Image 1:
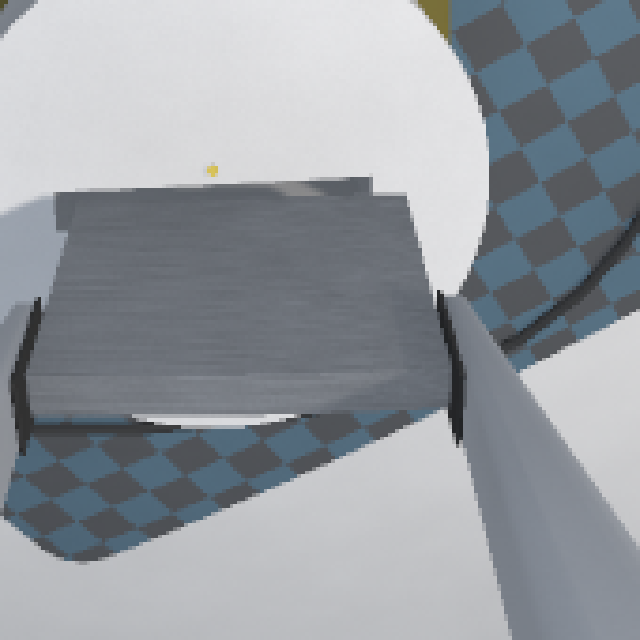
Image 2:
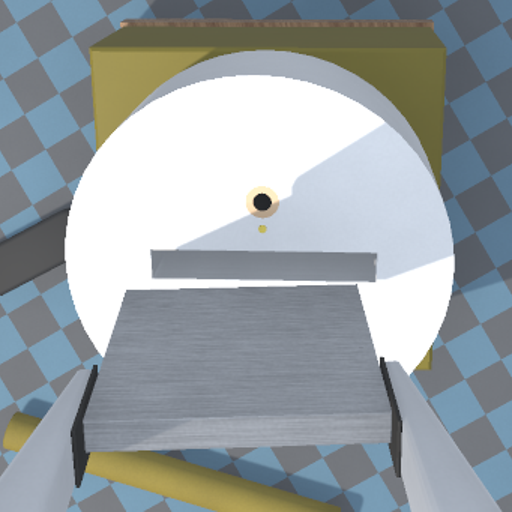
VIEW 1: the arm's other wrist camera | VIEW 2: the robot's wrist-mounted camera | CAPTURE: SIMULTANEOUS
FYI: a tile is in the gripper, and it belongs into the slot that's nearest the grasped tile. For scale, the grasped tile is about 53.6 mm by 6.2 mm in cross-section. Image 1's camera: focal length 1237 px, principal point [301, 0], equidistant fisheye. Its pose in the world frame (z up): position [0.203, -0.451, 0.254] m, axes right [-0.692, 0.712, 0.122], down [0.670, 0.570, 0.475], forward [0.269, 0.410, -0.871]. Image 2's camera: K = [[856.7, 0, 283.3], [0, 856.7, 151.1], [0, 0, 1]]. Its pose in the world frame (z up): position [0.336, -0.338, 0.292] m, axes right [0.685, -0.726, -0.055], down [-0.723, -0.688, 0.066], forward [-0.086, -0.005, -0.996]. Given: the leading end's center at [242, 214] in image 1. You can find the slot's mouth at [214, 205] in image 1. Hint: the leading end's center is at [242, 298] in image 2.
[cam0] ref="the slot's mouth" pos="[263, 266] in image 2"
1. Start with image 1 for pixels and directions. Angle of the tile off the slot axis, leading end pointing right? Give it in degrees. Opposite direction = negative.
+5
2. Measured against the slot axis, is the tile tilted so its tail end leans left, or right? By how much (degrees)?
Left, 5°
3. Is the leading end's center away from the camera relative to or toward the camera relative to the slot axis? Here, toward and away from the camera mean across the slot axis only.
Toward
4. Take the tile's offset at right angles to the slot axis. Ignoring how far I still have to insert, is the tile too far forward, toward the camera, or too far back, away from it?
It's too far forward.
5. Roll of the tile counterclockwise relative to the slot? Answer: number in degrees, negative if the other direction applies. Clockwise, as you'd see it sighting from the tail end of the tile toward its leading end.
0
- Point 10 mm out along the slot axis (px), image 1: [217, 231]
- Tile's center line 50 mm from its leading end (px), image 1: [238, 384]
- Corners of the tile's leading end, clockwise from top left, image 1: [78, 199], [405, 192], [405, 226], [81, 232]
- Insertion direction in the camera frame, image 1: [-0.12, -0.27, 0.95]
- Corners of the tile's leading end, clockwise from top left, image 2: [126, 289], [357, 283], [356, 307], [127, 313]
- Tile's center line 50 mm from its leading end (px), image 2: [238, 423]
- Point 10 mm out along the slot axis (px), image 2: [259, 283]
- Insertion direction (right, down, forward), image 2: [0.05, -0.28, 0.96]
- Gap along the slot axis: 11.0 mm
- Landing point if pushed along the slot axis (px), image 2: [246, 278]
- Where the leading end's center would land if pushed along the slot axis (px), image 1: [237, 186]
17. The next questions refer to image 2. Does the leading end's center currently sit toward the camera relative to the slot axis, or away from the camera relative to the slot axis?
Away
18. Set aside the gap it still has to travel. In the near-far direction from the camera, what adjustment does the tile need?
Move it nearer the camera.
